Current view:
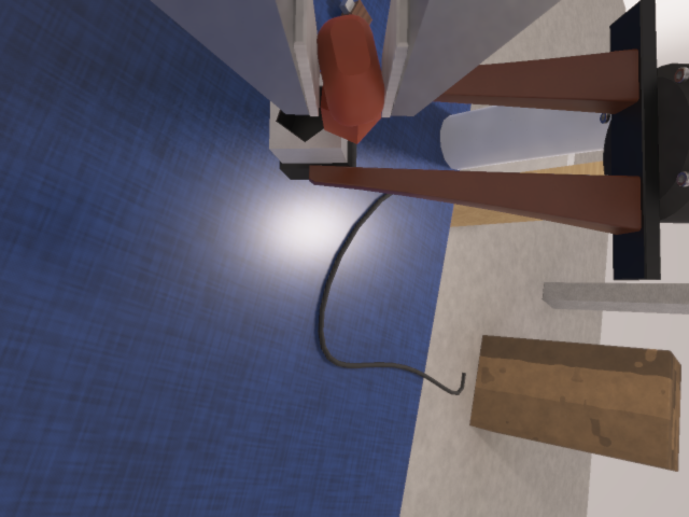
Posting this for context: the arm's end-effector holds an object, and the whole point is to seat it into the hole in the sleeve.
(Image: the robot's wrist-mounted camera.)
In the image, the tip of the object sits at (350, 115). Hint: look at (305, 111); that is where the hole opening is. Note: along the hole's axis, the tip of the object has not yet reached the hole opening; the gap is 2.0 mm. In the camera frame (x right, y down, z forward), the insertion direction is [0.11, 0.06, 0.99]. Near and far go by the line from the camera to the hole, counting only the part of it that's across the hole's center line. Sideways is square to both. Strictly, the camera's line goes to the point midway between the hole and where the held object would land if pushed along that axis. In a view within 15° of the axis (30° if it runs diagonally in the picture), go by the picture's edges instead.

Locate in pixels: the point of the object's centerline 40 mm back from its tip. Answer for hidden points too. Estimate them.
(350, 54)
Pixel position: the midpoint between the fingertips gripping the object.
(350, 86)
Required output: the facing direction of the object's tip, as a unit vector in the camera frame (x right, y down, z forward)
[0.01, 0.06, 1.00]
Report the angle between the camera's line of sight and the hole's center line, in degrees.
22.3°
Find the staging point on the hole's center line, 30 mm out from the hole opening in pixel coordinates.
(283, 68)
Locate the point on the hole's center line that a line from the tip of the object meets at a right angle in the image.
(304, 108)
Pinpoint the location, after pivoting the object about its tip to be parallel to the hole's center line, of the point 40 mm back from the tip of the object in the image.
(333, 53)
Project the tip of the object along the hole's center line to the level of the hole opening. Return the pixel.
(351, 118)
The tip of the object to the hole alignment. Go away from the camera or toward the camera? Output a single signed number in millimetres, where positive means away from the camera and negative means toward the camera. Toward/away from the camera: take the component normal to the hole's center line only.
8
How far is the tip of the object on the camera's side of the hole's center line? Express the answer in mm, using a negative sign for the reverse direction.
8
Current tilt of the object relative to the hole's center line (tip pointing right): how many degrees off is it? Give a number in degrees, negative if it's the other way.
-4.9
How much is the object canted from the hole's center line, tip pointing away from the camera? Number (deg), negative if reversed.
2.2
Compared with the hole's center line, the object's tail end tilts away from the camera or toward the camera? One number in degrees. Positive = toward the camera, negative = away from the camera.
2.2
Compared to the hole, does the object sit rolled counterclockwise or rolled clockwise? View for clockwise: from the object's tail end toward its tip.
Counterclockwise
